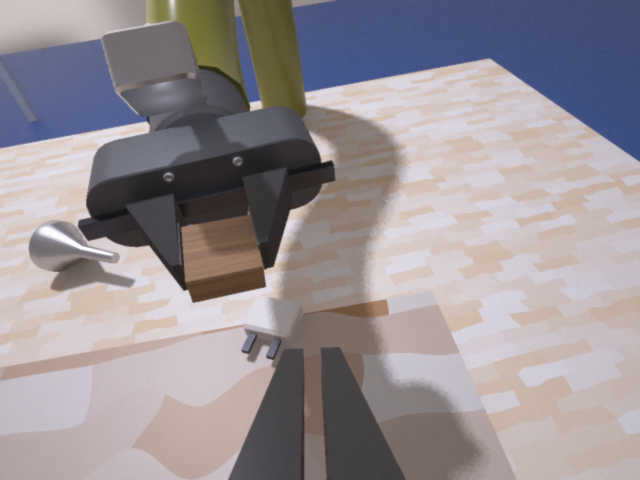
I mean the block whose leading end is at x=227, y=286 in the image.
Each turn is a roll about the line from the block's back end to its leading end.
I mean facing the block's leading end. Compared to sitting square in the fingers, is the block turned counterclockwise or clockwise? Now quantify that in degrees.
Clockwise, 5 deg
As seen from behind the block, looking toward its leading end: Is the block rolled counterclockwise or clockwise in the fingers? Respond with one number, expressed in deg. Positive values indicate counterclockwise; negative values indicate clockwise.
+5
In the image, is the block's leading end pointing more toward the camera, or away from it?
Toward
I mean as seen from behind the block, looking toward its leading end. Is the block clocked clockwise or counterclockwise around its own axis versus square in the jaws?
Counterclockwise
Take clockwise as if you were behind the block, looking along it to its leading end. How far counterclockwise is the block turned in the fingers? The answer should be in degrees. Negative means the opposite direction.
+5
